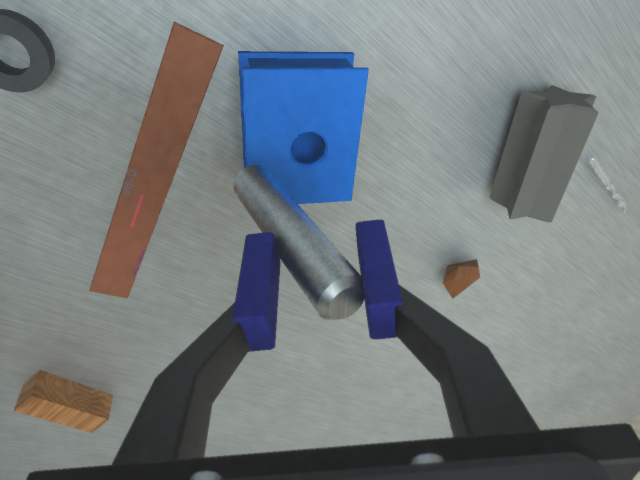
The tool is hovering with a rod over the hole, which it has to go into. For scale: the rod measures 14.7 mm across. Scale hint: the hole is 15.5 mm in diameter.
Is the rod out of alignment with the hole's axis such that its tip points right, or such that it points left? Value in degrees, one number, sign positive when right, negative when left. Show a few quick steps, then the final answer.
Tip at (251, 181)
50 mm back along its center line: (312, 259)
If it were straight, that would be at (266, 272)
The difference has a component of 46.8 px right
At about 3.57 px/mm, that's 46.8 / 3.57 = 13.1 mm
Its tail end leans asin(13.1 / 50) = 15° that way, so its tip points left
Final answer: -15
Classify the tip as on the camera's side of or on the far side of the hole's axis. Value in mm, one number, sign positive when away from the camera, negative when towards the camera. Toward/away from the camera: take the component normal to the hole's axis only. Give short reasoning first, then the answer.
Tip at (251, 181), hole at (308, 149)
Gap along the axis ≈ 29.7 mm
Pushed straight in, it lands at (244, 144)
Its miss has a component of 22.7 px towards the camera
Scale that way ≈ 2.16 px/mm
Offset = 22.7 / 2.16 = 10.5 mm
Final answer: -10.5
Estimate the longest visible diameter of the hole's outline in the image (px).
36
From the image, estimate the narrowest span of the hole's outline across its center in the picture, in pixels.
32
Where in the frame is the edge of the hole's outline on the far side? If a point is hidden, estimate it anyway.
(312, 164)
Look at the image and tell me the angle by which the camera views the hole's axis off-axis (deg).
29
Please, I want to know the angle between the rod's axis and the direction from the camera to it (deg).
33
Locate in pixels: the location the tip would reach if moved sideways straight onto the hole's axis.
(323, 185)
